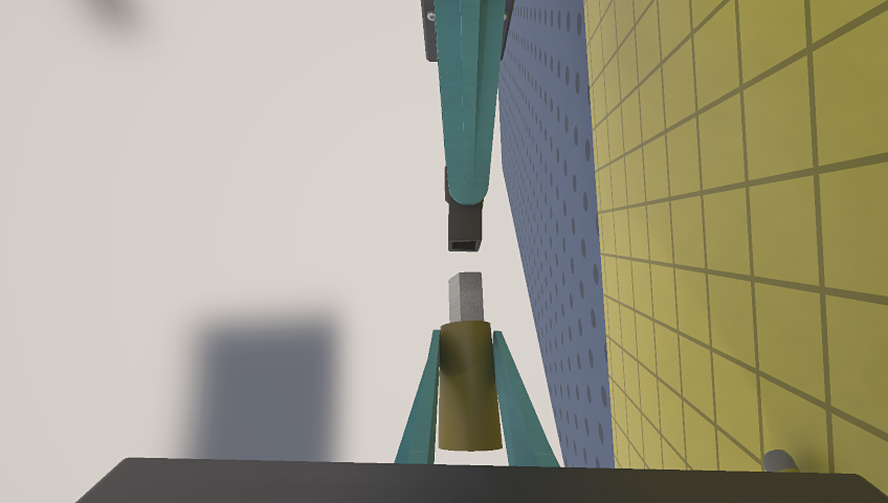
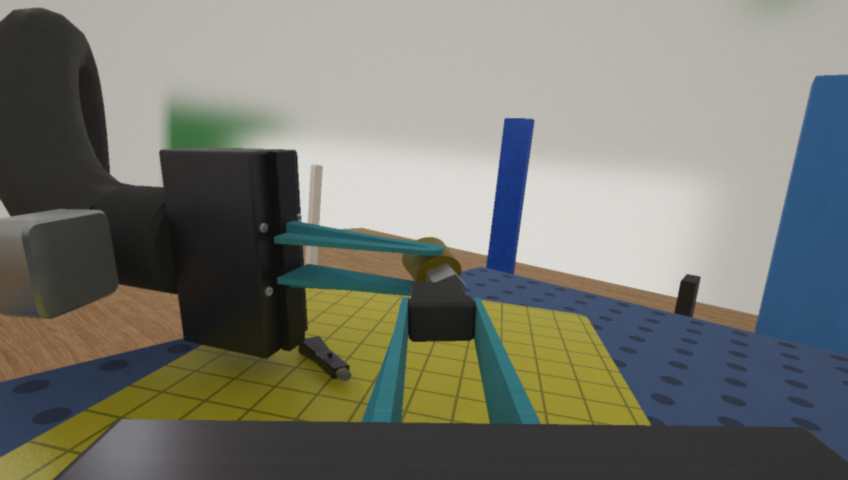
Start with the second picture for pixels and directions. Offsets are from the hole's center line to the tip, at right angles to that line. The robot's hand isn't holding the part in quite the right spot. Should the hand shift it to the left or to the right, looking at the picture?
It should shift it to the left.
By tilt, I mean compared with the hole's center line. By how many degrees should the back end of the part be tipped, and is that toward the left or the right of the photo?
7°, toward the right.
